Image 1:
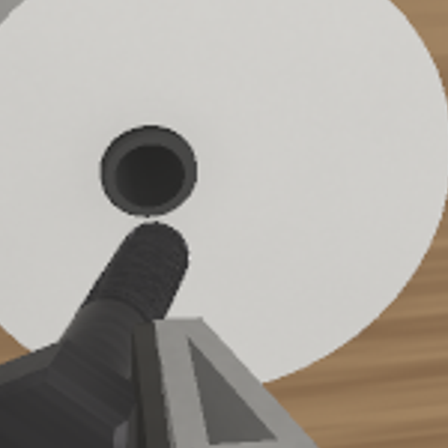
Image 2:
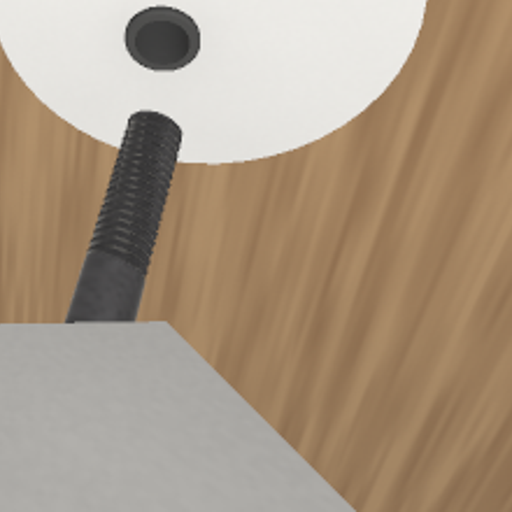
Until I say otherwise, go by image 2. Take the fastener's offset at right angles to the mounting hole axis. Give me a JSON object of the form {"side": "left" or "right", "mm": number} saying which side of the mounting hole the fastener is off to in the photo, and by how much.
{"side": "left", "mm": 1}
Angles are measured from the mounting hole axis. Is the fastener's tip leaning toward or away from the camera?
It's leaning toward the camera.
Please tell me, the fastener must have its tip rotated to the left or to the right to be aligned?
To the left.
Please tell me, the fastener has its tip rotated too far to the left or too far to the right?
Too far to the right.
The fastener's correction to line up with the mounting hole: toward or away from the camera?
Toward
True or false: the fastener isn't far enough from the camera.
False
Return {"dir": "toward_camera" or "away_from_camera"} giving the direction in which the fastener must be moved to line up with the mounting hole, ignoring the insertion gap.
{"dir": "toward_camera"}
